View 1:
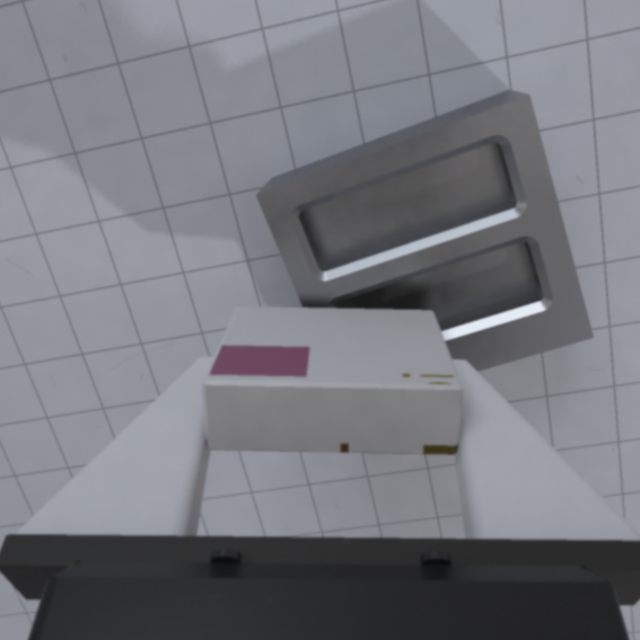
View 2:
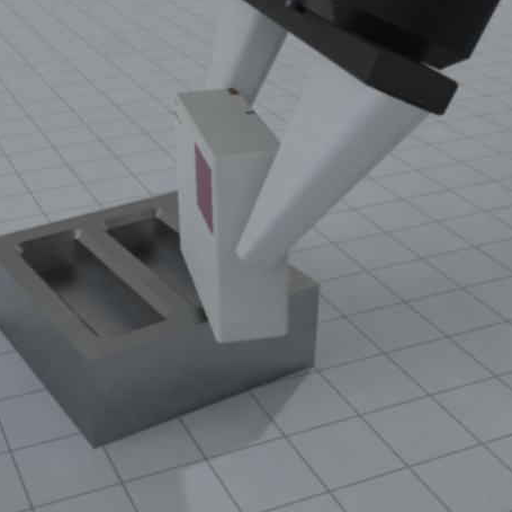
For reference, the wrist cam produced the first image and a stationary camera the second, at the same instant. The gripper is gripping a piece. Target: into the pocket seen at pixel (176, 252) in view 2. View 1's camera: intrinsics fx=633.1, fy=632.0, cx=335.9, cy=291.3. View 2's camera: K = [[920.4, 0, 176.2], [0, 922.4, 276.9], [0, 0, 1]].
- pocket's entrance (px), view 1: [438, 304]
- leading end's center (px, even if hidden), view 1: [334, 335]
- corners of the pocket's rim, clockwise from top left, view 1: [332, 305], [529, 241], [546, 302], [354, 361]
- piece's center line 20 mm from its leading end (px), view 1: [333, 370]
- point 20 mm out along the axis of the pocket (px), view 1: [445, 336]
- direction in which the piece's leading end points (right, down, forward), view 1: [0.01, -0.33, 0.95]
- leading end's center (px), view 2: [229, 289]
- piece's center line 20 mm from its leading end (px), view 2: [227, 211]
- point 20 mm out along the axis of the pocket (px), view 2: [174, 182]
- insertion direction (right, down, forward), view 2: [0.02, 0.87, 0.49]
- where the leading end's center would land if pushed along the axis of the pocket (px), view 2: [229, 299]
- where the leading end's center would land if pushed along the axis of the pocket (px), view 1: [335, 331]
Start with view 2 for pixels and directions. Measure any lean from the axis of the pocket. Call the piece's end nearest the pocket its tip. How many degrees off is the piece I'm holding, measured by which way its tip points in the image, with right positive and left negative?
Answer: 2°
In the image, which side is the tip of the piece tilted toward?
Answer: Right
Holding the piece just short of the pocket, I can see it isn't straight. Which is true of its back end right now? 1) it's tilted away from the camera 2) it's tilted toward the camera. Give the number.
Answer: 1
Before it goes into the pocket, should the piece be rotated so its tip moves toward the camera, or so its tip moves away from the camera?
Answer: It should be rotated so its tip moves away from the camera.
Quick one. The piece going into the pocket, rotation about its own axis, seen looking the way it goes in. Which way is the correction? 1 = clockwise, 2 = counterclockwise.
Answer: 2
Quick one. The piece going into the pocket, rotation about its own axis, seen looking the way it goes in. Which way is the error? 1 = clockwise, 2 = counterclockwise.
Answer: 1
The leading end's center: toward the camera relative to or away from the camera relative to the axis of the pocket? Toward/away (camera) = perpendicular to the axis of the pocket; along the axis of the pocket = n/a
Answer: toward
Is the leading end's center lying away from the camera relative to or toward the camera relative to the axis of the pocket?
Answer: toward
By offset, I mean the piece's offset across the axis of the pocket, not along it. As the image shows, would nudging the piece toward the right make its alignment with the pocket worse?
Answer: Yes
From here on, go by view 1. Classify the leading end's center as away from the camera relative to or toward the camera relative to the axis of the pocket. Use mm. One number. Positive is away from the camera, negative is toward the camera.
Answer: 7.2
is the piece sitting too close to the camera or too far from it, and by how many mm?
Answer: too far from the camera, 7.2 mm
